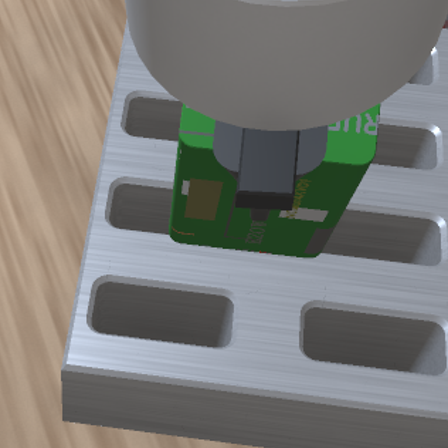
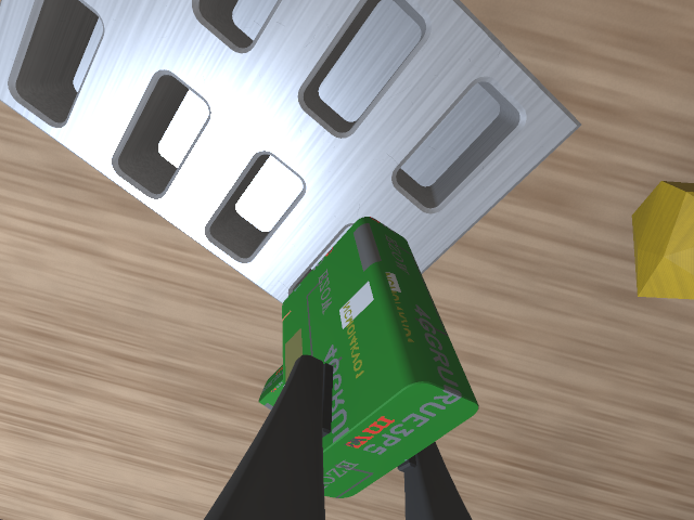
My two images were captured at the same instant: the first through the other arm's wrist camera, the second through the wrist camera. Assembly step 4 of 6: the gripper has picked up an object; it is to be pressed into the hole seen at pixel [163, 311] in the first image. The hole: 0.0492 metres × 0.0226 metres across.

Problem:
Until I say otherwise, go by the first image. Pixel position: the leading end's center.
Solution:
x=247, y=218

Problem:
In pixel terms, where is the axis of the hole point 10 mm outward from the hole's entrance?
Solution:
x=165, y=293

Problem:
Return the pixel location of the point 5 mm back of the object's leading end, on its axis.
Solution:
x=249, y=211

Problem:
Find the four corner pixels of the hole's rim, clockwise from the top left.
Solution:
x=98, y=277, x=235, y=293, x=231, y=346, x=89, y=328

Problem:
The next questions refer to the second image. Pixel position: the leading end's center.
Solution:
x=342, y=276

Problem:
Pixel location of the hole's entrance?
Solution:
x=337, y=275

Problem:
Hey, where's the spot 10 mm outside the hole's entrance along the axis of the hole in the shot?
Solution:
x=334, y=286

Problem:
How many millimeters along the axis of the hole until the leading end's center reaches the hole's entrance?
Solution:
41.5 mm

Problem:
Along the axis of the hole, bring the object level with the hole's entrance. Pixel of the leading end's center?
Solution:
x=354, y=231

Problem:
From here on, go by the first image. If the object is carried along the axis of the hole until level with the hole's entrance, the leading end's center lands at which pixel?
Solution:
x=227, y=300

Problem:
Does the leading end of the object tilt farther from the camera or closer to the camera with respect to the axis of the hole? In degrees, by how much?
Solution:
19° farther

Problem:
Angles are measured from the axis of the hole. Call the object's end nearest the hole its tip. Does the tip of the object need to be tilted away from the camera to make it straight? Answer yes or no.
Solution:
no

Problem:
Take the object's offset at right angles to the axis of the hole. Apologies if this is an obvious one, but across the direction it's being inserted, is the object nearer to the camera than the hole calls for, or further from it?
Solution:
further

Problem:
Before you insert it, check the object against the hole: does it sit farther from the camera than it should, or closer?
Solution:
Farther

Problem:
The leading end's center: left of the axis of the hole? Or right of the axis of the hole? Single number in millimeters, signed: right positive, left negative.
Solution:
21.5

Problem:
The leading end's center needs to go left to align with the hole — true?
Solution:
yes

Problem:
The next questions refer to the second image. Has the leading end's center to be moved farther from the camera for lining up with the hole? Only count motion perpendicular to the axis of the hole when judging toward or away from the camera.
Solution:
yes

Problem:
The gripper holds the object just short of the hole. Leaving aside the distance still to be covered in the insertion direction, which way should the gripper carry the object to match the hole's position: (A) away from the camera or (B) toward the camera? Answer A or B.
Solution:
A
